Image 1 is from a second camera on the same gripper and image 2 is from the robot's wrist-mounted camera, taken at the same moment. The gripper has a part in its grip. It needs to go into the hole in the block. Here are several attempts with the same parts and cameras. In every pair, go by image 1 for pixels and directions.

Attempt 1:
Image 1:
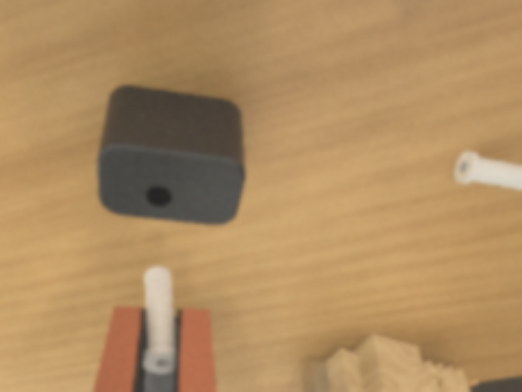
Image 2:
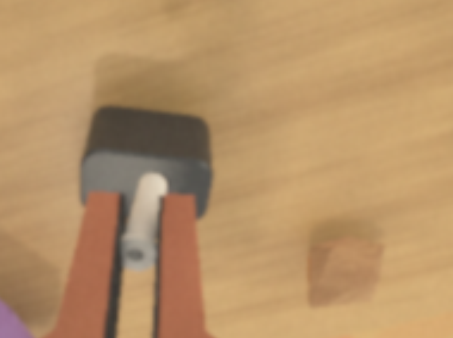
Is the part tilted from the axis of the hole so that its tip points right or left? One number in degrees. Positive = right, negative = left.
-5.7
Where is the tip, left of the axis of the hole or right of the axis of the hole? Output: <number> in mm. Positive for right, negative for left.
1.4
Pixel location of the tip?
(157, 275)
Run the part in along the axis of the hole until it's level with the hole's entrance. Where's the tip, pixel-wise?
(161, 229)
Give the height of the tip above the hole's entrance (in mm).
17.4 mm

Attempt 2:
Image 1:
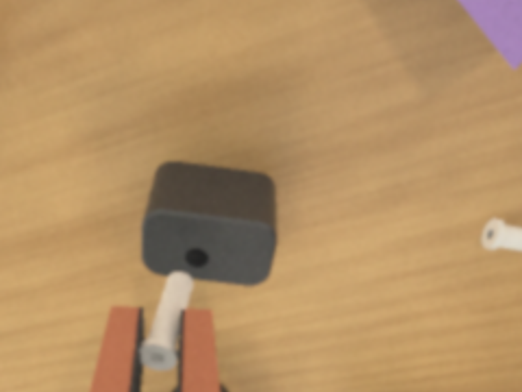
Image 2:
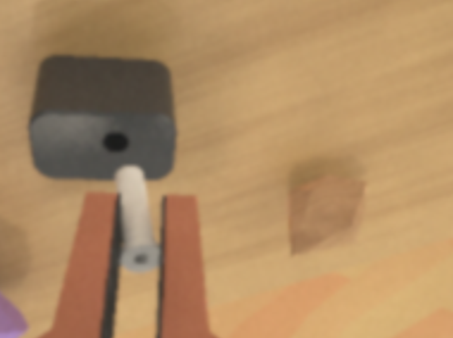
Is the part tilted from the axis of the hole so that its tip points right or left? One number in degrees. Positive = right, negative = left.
5.4
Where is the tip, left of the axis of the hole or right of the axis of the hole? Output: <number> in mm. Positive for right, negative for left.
-3.5
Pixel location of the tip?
(180, 281)
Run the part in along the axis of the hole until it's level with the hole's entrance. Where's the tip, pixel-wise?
(184, 253)
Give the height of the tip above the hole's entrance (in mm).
12.0 mm

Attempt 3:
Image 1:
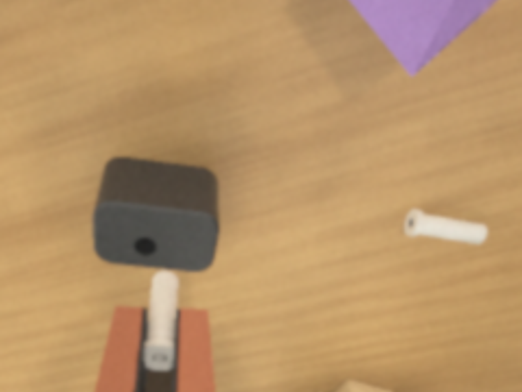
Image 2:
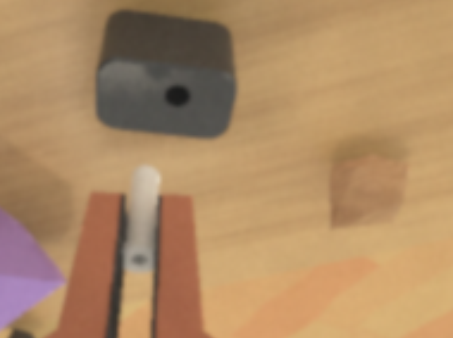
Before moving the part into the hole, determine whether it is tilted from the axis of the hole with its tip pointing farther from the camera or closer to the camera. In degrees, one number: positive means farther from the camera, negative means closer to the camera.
0.0
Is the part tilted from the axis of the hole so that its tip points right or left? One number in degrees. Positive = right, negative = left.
0.0
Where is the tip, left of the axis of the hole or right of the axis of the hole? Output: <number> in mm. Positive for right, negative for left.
6.6
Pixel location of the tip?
(165, 281)
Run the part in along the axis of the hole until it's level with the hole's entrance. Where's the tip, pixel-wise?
(169, 227)
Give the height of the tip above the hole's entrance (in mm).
24.2 mm

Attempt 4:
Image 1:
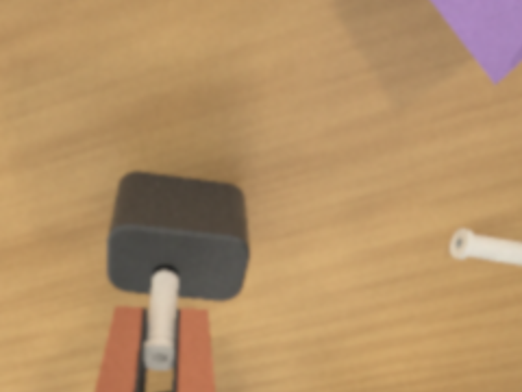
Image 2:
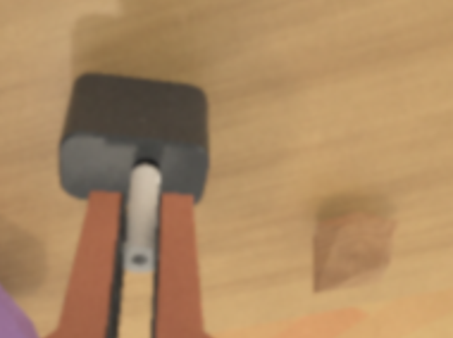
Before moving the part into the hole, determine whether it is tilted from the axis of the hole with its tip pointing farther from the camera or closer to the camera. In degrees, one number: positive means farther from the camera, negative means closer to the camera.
0.0
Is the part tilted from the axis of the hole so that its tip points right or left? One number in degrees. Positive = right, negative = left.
0.0
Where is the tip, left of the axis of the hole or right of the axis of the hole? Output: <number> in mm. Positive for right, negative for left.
0.0
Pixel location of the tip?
(165, 281)
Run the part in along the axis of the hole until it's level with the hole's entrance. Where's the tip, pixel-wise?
(165, 274)
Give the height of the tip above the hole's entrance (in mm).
2.9 mm

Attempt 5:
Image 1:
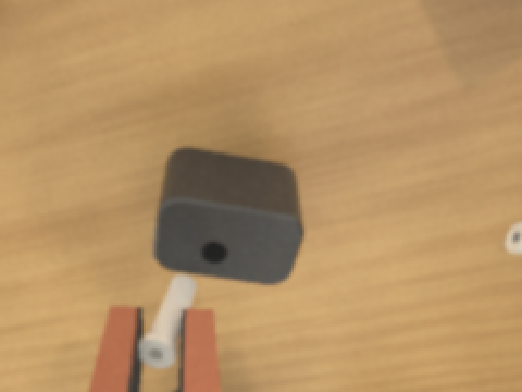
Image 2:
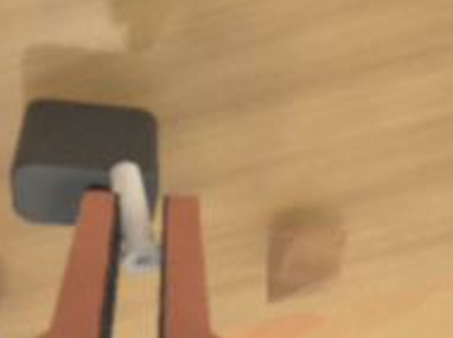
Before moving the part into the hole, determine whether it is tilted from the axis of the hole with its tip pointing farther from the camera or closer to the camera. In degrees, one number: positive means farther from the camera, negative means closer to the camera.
3.0
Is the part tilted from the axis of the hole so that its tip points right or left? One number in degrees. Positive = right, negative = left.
10.0
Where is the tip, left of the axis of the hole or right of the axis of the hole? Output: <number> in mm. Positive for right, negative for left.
-7.2
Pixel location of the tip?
(184, 285)
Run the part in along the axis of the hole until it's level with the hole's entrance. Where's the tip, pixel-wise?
(185, 279)
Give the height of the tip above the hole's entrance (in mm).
2.5 mm

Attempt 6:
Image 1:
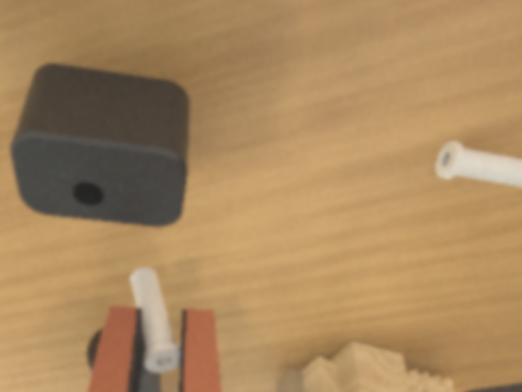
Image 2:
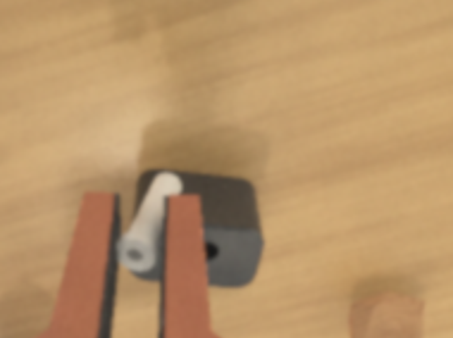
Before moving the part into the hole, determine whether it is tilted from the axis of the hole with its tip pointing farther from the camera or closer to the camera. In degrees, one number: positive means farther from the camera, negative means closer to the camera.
4.7
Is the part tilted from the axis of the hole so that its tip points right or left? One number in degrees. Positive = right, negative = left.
-13.6
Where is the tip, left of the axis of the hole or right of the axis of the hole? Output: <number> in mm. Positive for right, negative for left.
15.7
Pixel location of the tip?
(143, 277)
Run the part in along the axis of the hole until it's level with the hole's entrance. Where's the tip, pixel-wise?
(144, 267)
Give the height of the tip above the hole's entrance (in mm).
3.3 mm
